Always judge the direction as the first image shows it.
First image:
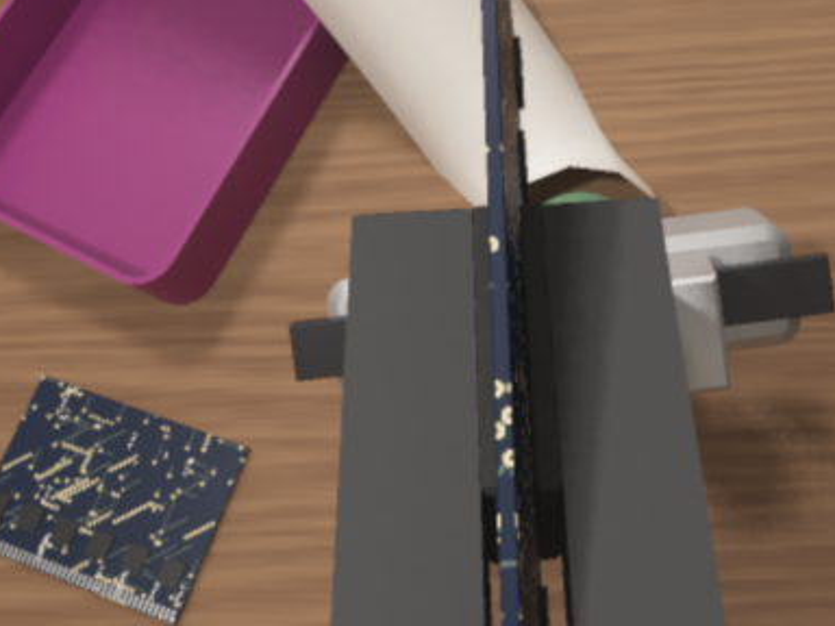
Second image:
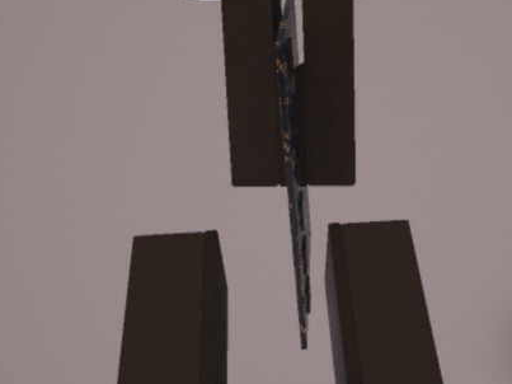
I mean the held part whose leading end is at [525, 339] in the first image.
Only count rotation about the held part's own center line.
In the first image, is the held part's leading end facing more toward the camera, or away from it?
away
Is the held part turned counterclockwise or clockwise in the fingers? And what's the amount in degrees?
clockwise, 1°
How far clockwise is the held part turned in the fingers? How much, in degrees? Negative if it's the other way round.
1
